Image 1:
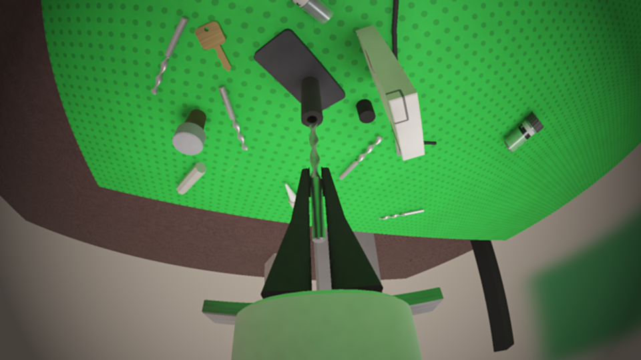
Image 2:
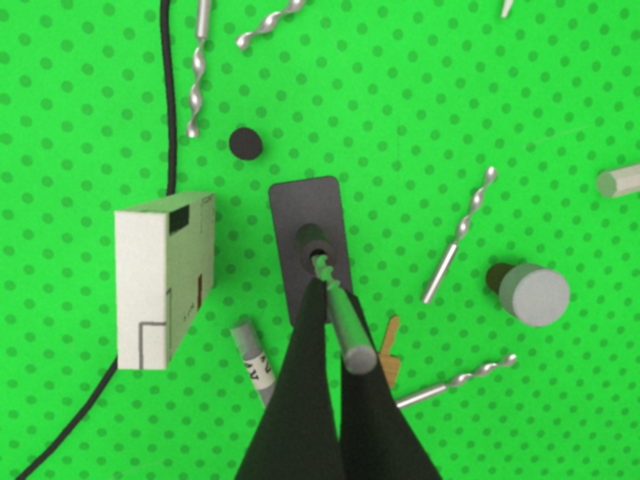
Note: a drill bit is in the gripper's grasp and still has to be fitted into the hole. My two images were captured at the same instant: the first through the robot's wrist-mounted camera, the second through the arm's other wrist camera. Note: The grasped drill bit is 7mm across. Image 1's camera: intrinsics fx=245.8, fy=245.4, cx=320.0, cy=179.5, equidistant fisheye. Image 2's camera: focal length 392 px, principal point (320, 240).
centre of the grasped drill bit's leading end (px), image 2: (319, 258)
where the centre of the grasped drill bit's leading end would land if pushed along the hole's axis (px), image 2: (318, 255)
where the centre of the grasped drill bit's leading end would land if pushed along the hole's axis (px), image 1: (312, 120)
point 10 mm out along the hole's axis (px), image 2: (320, 262)
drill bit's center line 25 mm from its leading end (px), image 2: (326, 275)
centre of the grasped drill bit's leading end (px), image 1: (313, 125)
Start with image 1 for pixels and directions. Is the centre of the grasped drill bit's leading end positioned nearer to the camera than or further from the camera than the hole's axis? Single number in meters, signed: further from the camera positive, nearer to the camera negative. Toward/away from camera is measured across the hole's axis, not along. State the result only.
0.001
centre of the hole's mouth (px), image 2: (318, 257)
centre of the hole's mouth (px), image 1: (312, 119)
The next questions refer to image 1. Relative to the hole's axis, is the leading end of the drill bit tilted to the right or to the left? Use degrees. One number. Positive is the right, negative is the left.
1
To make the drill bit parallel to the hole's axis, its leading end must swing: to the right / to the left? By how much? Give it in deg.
left, 1°
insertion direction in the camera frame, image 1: [-0.06, -0.82, 0.56]
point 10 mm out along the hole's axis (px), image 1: (312, 128)
